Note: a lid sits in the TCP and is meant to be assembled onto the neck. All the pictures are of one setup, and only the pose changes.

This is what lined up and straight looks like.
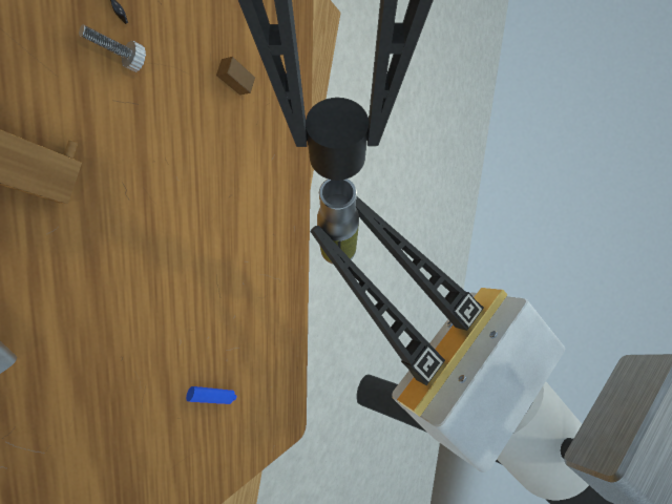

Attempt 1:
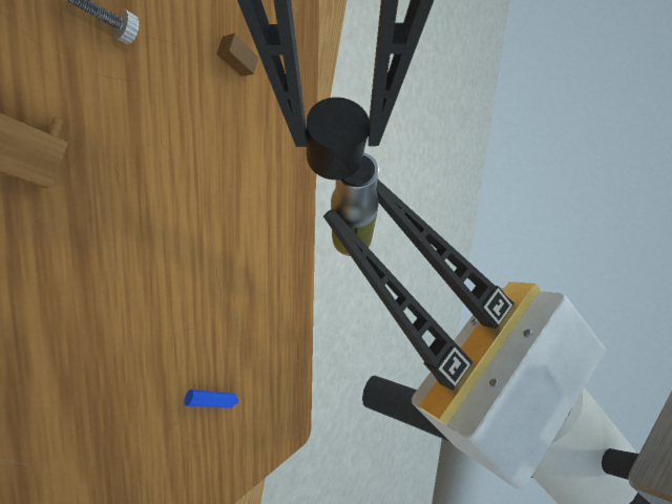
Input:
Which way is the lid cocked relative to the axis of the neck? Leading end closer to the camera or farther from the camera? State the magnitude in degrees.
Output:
1 degree farther
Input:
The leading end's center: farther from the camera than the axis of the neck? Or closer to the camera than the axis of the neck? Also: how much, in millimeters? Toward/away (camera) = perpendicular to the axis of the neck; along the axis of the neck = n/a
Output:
3.5 mm farther
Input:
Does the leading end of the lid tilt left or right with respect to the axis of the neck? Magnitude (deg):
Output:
5 degrees left
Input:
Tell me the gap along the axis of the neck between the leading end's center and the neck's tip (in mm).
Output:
4.1

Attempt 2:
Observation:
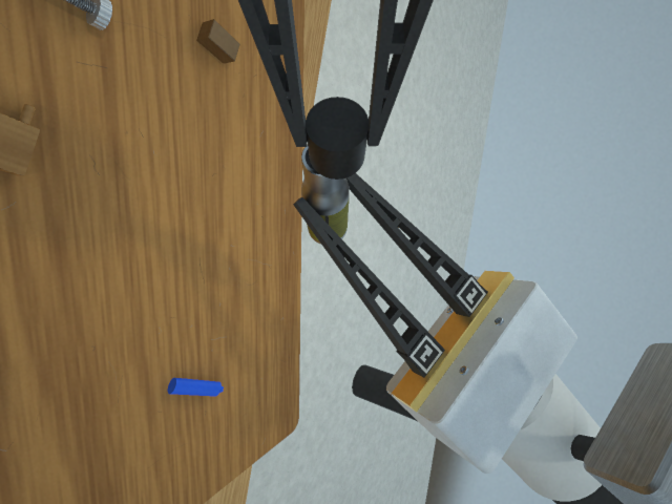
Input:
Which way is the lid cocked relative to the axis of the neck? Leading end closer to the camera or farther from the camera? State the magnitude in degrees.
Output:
3 degrees farther
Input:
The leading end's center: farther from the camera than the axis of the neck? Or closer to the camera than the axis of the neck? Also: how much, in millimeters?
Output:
0.3 mm closer
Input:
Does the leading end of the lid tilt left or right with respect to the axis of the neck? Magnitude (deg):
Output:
0 degrees
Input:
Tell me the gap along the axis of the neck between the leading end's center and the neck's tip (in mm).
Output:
1.4

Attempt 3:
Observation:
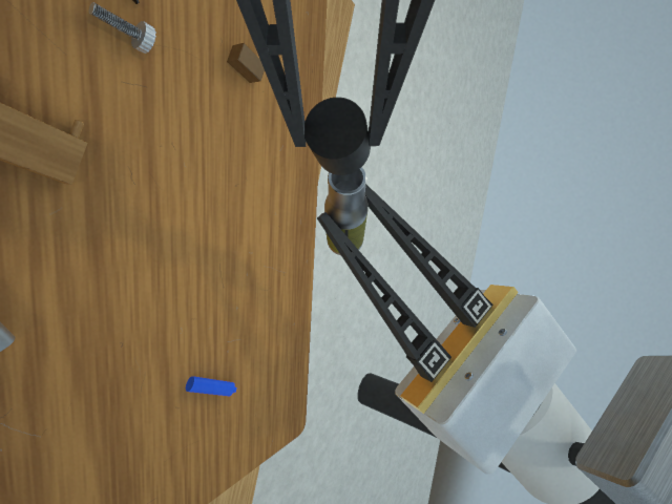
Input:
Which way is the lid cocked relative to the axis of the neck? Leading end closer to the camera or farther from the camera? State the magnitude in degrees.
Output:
17 degrees farther
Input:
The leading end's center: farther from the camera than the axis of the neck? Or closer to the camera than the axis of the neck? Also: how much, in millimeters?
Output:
0.1 mm farther
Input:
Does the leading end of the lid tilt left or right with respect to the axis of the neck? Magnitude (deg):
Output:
8 degrees right
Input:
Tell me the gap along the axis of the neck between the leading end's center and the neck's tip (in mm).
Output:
22.5

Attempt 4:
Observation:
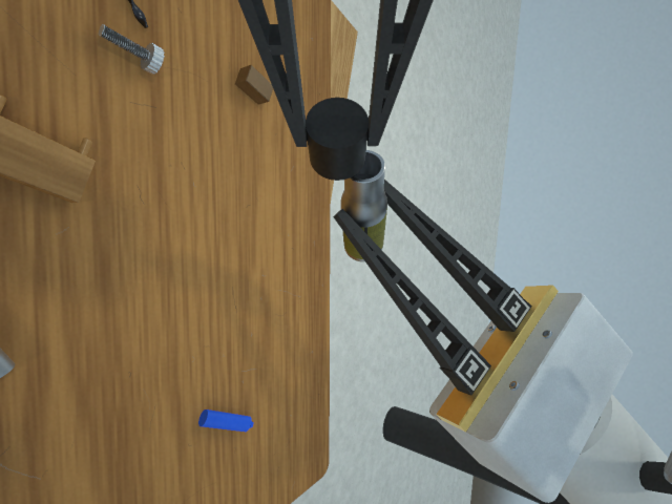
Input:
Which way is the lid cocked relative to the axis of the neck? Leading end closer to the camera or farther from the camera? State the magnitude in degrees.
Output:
6 degrees farther
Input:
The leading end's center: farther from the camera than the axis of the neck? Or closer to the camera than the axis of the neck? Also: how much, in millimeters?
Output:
2.0 mm closer
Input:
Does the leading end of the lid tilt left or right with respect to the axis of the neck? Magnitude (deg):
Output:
3 degrees left
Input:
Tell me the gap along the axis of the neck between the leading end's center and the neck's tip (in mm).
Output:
8.9

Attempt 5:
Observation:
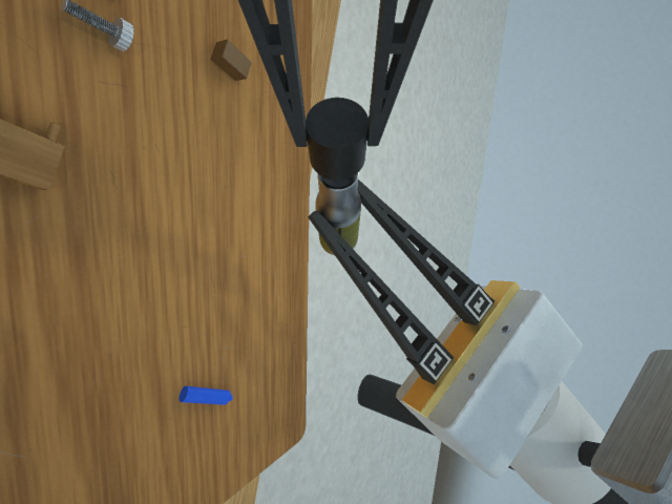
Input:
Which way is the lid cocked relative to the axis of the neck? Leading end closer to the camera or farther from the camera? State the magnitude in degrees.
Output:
0 degrees
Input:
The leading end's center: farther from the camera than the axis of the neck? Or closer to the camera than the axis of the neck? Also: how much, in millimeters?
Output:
0.0 mm
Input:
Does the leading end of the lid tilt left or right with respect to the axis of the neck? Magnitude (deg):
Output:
0 degrees
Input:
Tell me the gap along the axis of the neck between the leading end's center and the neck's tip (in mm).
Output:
11.8

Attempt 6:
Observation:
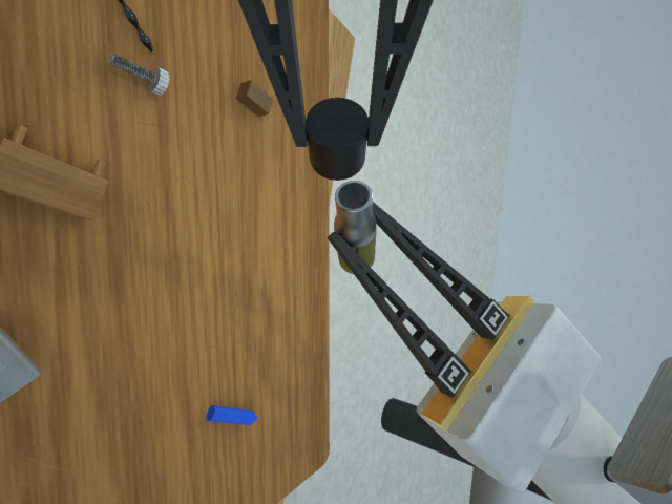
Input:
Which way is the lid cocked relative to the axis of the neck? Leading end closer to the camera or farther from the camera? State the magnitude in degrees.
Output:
4 degrees farther
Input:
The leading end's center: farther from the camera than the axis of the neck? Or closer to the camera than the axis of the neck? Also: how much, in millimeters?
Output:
0.0 mm
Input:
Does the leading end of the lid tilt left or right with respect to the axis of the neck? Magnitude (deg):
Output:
3 degrees left
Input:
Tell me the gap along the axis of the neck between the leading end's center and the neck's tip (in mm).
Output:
30.4

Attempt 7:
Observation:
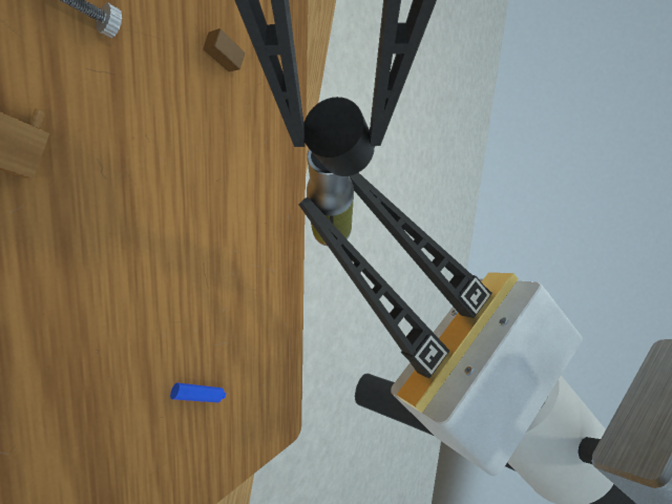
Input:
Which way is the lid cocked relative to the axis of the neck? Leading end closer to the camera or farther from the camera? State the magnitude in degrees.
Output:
13 degrees farther
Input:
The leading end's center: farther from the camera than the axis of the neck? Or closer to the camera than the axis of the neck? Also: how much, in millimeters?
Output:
0.3 mm closer
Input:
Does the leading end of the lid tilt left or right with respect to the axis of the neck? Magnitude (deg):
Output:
16 degrees right
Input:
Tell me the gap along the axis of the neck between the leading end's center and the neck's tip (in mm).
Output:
4.5
